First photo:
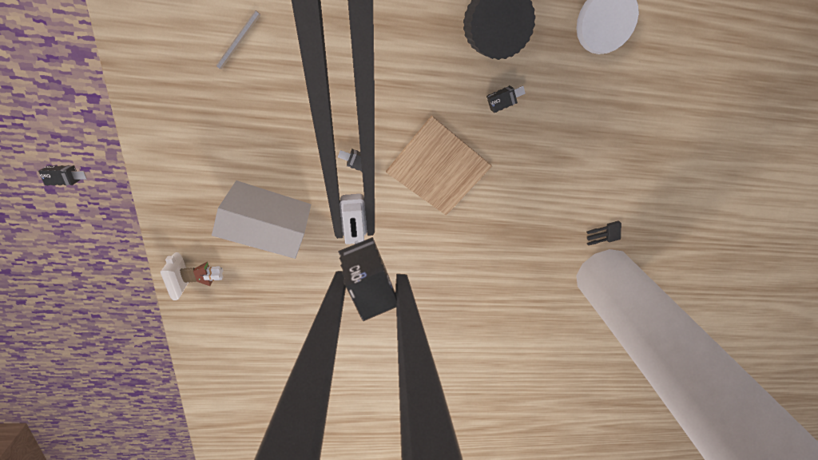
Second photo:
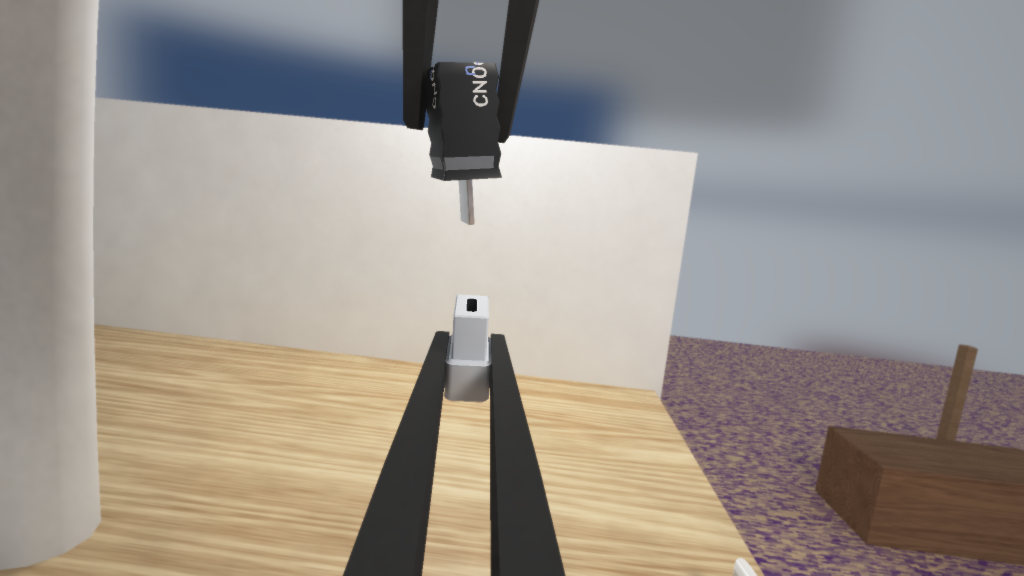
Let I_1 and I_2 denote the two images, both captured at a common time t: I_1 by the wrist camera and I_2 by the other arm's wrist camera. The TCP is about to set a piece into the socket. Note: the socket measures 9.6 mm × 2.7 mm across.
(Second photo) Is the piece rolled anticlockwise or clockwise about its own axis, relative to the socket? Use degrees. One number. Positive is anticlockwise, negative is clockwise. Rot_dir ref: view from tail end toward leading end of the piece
16.6
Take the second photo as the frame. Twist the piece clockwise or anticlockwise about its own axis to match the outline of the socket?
Clockwise
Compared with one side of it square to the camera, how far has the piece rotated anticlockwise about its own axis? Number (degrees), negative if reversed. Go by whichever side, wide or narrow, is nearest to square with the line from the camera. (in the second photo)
14.5
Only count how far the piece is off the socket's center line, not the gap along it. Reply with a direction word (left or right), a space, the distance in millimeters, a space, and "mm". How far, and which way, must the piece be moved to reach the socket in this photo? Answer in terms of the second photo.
right 2 mm
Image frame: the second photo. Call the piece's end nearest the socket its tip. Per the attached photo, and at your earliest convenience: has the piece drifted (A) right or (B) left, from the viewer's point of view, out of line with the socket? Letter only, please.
B
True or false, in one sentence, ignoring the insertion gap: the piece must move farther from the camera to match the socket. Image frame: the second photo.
False, it must not move farther from the camera.
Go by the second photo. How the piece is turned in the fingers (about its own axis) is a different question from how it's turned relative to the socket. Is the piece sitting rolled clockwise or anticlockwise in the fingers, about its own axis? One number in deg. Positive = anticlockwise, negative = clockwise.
23.4
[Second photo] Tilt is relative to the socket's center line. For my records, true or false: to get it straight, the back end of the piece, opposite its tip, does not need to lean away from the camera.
True
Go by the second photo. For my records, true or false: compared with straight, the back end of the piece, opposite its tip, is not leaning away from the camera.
False
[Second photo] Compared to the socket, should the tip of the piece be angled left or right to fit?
Left.
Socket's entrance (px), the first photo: (353, 227)
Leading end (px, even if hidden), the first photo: (359, 249)
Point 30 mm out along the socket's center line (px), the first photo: (353, 254)
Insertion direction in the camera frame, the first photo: [-0.13, -0.35, 0.93]
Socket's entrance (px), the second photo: (471, 304)
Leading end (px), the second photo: (467, 222)
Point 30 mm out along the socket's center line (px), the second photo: (478, 190)
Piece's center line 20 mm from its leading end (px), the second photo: (463, 140)
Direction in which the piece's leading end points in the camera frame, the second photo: [0.03, 0.96, 0.28]
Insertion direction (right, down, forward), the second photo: [-0.08, 0.94, 0.32]
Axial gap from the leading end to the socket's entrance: 22 mm
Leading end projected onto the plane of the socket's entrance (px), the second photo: (463, 302)
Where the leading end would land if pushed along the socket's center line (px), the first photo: (358, 230)
